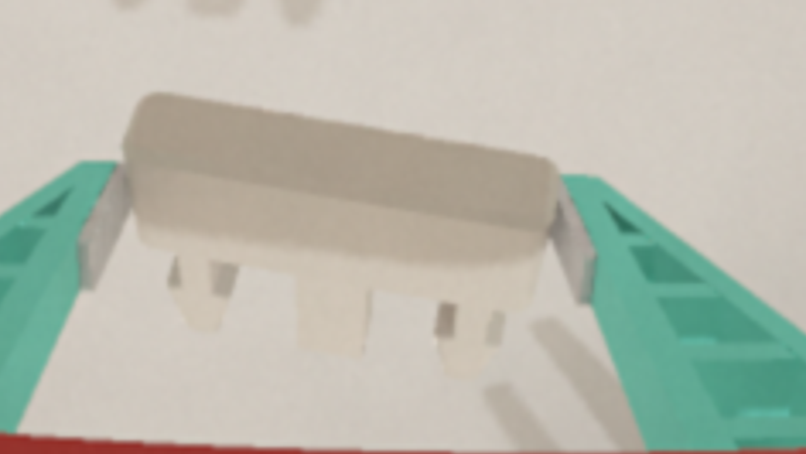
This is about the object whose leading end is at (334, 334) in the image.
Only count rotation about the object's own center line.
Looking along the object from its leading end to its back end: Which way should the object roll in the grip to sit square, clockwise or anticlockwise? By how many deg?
Clockwise, 10.1°

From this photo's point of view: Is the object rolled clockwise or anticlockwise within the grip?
Clockwise

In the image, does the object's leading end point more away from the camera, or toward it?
Away
